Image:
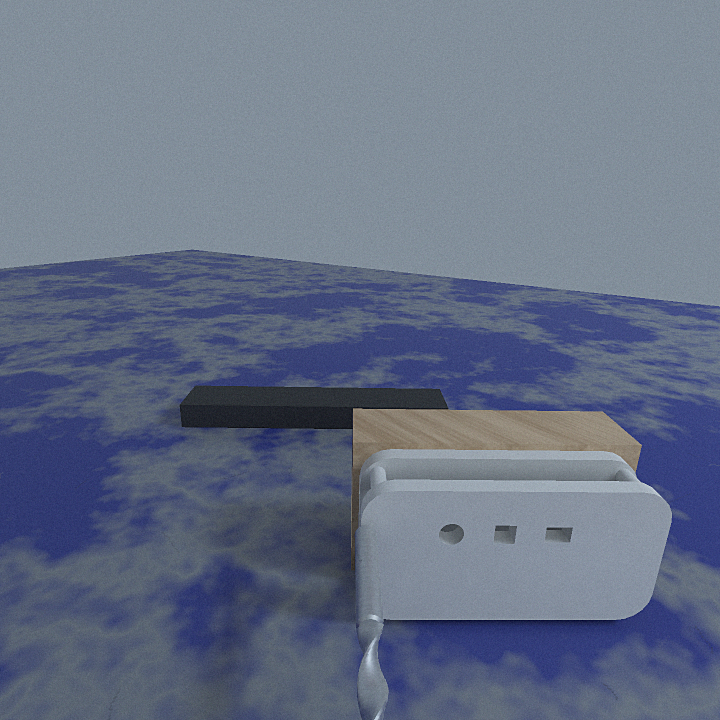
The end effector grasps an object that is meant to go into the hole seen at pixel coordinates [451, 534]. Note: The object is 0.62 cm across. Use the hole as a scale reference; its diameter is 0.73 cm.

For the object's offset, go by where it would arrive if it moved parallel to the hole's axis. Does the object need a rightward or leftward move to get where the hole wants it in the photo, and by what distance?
Rightward, 24.1 mm
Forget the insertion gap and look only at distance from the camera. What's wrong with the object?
Too close to the camera.
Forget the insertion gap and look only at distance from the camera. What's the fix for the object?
Move it away from the camera.
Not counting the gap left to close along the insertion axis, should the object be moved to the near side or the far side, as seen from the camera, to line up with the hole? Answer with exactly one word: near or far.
far
